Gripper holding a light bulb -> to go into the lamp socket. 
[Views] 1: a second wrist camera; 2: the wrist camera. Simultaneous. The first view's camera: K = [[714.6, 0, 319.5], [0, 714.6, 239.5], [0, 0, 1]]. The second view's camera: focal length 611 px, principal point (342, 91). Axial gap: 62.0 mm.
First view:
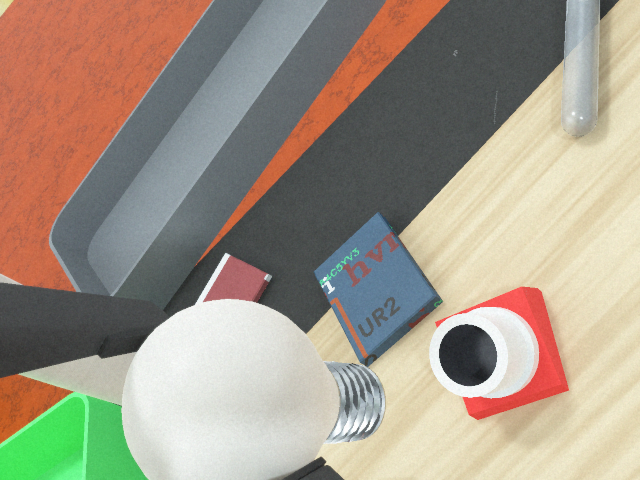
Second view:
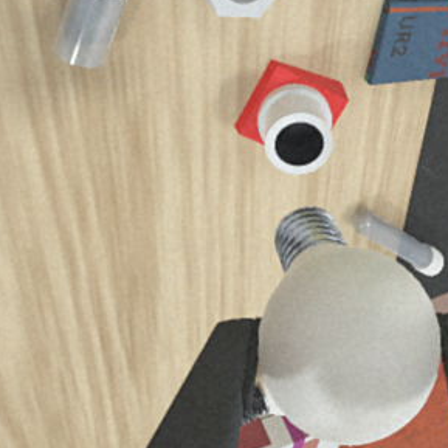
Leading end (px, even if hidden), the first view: (356, 401)
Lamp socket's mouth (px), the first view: (467, 355)
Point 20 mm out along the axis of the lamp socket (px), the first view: (439, 358)
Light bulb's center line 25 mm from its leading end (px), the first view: (279, 402)
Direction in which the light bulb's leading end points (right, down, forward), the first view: [0.63, 0.17, 0.75]
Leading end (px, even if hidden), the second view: (304, 232)
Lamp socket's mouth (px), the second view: (299, 144)
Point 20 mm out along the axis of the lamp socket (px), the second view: (304, 172)
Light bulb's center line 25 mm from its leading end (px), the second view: (331, 296)
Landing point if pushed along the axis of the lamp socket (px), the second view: (288, 129)
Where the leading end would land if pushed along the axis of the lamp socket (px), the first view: (464, 379)

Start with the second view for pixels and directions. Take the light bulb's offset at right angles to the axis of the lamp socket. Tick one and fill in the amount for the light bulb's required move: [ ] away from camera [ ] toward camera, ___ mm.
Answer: Away from camera, 6.6 mm

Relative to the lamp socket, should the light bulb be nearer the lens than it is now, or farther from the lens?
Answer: Farther

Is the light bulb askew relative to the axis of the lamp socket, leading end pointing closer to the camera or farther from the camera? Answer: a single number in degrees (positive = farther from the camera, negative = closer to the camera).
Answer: -1

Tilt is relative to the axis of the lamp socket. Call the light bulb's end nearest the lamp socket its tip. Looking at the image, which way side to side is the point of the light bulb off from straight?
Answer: Left

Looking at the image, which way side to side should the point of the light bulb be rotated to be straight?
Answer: Right
